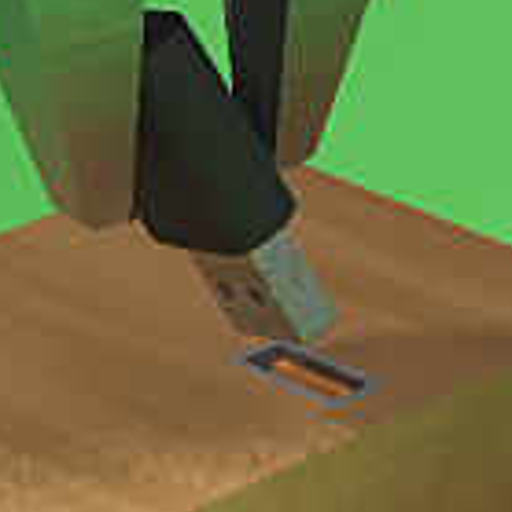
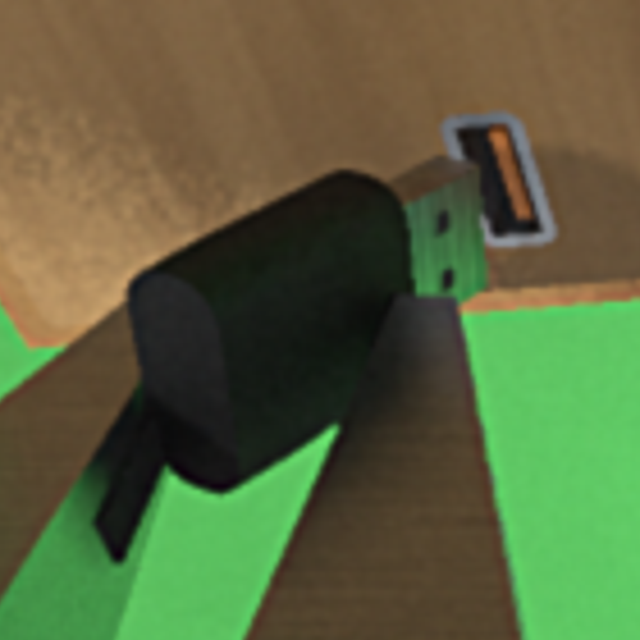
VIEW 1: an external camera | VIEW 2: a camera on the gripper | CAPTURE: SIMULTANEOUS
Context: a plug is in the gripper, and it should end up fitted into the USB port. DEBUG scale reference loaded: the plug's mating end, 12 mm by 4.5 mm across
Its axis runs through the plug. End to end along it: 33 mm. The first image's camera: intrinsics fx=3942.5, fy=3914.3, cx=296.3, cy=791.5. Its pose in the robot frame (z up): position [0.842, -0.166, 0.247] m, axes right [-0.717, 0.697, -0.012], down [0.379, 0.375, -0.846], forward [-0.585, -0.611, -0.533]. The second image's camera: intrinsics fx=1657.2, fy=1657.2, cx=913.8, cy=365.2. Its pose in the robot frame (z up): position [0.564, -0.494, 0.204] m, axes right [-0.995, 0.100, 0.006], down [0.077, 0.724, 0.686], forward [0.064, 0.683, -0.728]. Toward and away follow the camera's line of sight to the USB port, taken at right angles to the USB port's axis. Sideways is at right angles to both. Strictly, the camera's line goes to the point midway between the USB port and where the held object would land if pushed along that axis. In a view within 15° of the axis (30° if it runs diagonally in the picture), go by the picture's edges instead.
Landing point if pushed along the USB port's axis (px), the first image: (288, 379)

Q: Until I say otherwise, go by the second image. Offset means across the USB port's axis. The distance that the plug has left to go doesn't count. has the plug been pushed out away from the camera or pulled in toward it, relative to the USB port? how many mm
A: pushed out away from the camera, 1 mm
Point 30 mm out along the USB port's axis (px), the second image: (431, 416)
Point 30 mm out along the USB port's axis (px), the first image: (301, 73)
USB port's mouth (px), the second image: (500, 181)
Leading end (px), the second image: (463, 222)
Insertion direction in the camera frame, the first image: [0.01, 0.85, 0.53]

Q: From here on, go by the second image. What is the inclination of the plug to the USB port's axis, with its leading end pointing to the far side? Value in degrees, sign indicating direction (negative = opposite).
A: 5.4

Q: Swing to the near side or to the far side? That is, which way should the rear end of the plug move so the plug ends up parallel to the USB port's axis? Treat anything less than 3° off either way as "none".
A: Far side

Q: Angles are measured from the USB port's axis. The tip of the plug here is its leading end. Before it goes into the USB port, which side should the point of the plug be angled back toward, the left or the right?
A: It should be angled back toward the left.

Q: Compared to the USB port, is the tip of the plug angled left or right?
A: Right.
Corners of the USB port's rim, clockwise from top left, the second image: (453, 127), (508, 122), (544, 233), (492, 237)
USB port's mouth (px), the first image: (305, 372)
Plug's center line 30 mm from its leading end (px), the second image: (216, 367)
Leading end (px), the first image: (287, 326)
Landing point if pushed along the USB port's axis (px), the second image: (475, 183)
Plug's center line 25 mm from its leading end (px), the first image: (156, 109)

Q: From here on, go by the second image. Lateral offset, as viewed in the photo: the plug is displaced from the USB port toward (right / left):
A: Left
